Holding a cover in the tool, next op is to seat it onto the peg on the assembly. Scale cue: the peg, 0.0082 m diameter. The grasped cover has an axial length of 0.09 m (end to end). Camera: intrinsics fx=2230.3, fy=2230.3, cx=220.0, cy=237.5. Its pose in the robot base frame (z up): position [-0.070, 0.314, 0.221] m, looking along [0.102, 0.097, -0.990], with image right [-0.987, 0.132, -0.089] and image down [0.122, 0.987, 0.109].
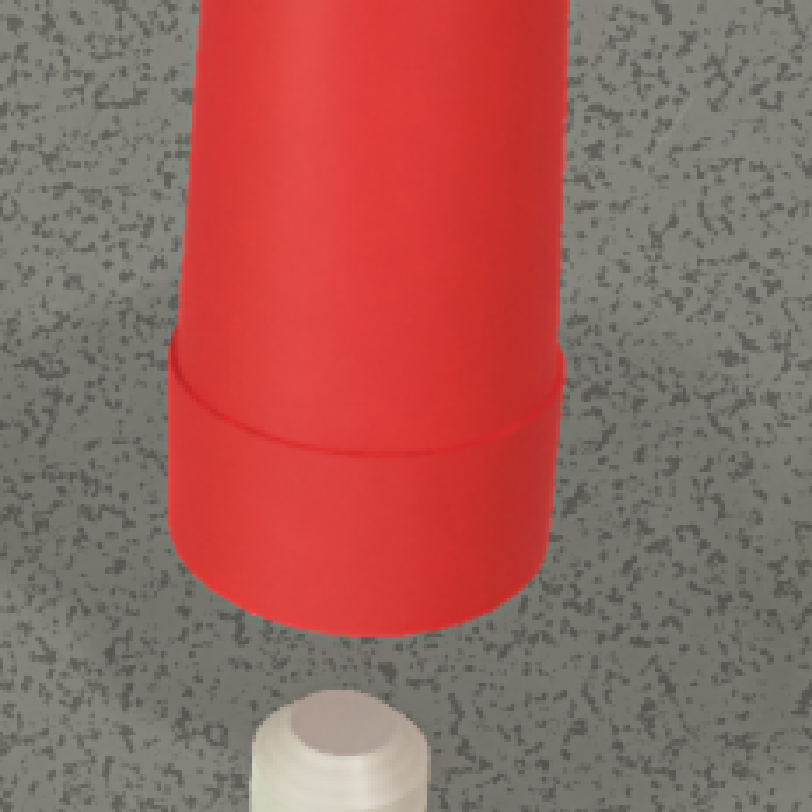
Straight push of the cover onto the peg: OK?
Yes. It's lined up and straight, so push it straight on.
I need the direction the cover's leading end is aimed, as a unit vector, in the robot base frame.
[0.17, 0.92, -0.34]
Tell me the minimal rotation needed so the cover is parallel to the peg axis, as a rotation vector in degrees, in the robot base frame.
[0, 0, 0]
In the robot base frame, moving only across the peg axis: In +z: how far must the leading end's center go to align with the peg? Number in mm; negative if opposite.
-0.1
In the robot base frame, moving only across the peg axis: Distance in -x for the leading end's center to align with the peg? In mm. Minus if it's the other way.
-0.2
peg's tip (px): (342, 721)
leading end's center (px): (357, 526)
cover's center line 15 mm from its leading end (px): (373, 216)
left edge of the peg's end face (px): (289, 718)
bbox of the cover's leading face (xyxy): [169, 427, 548, 641]
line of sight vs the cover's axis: 56°
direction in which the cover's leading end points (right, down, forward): [-0.02, 0.89, 0.45]
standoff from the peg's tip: 10.8 mm
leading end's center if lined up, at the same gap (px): (351, 524)
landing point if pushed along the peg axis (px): (347, 724)
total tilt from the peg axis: 0°
